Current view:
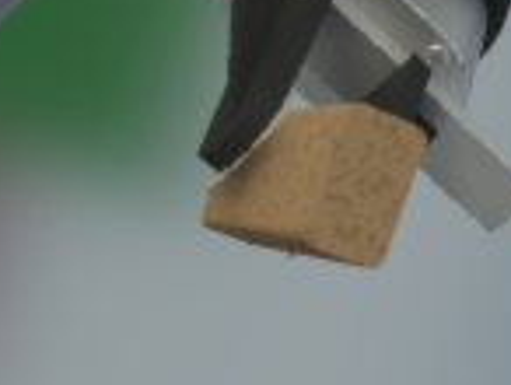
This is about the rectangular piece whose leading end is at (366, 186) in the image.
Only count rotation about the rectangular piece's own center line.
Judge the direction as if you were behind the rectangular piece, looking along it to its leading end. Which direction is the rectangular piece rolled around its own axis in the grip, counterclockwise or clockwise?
clockwise

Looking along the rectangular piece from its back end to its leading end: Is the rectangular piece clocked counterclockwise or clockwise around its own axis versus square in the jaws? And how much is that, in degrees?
clockwise, 18.5 deg
